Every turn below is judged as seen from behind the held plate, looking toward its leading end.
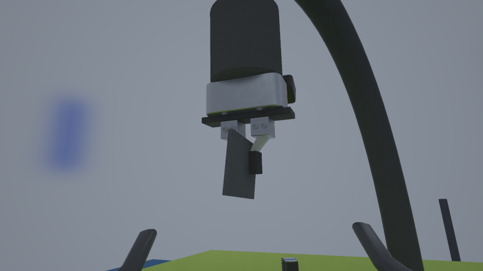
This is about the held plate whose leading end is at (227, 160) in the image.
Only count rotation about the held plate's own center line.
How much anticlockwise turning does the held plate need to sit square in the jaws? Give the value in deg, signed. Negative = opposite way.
-4
